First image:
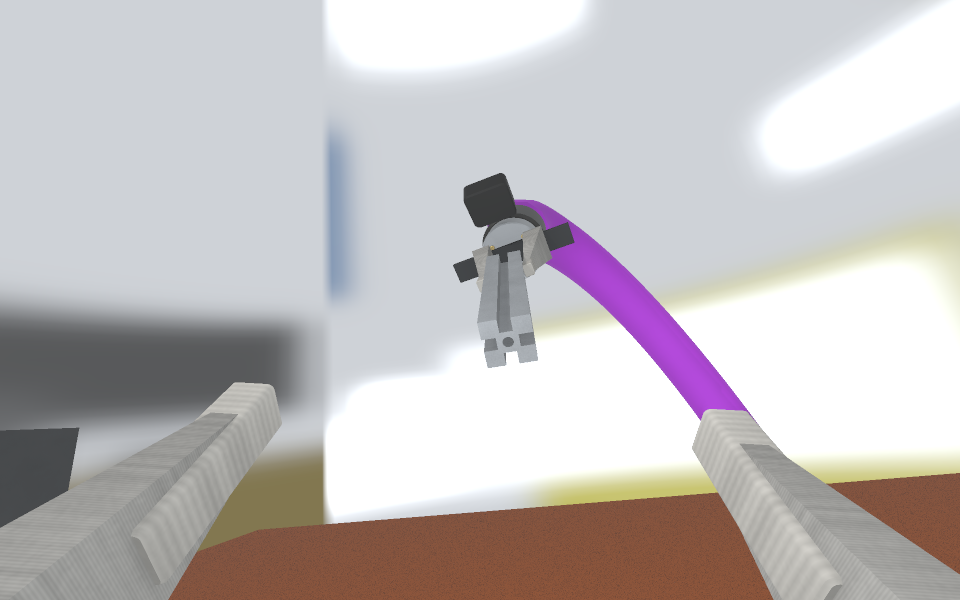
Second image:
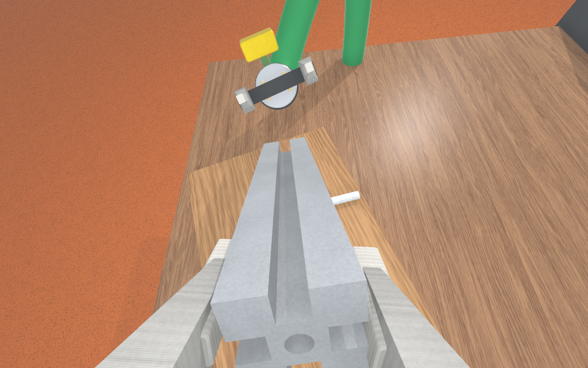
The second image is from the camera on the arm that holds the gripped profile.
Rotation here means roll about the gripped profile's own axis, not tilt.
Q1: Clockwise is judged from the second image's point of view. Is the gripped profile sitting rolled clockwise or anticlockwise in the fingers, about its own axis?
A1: Anticlockwise
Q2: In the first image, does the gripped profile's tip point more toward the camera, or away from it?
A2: Toward
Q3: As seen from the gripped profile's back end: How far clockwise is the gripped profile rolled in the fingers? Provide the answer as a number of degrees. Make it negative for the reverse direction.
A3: -11
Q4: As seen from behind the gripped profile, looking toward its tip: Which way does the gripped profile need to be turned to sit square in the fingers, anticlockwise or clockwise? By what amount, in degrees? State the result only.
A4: Clockwise, 11 degrees
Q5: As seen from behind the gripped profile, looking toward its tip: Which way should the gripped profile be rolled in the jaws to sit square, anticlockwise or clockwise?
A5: Clockwise
